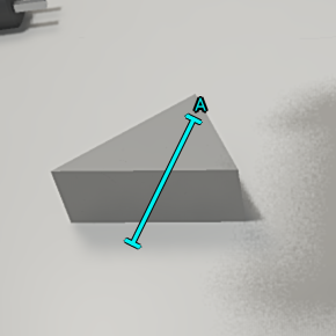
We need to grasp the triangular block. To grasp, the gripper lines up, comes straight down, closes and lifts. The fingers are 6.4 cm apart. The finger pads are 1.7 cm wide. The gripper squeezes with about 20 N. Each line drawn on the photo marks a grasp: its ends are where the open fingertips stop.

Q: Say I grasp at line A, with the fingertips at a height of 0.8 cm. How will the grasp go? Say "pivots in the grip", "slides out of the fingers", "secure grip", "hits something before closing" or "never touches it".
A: secure grip
